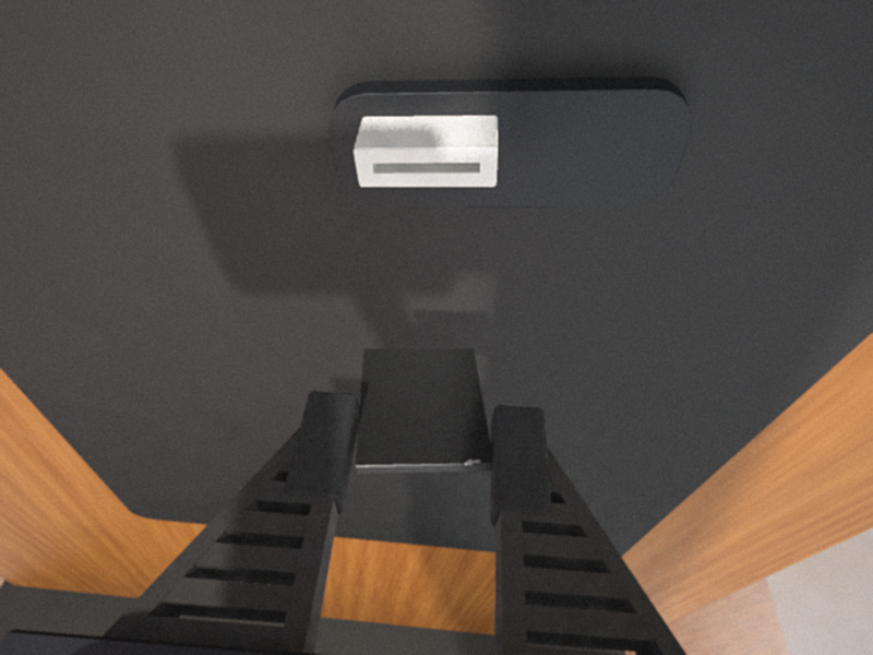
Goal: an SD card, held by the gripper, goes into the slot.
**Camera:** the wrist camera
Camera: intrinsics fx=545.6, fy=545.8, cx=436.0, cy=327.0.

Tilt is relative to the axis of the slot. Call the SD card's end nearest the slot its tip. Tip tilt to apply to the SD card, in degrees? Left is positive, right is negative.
-5°
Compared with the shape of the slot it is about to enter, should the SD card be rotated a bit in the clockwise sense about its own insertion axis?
No
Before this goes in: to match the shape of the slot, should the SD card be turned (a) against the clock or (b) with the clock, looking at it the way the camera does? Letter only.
a
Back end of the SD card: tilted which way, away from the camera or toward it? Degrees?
Toward the camera, 14°
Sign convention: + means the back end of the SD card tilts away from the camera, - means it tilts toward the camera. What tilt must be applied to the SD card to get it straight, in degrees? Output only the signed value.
+14
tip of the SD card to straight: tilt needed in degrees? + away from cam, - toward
-14°
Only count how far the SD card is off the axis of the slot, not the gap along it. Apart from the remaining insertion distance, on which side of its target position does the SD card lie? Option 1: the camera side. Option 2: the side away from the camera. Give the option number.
2
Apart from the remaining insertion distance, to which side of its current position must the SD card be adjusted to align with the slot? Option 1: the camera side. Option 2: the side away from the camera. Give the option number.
1
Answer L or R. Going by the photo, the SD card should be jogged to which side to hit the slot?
L
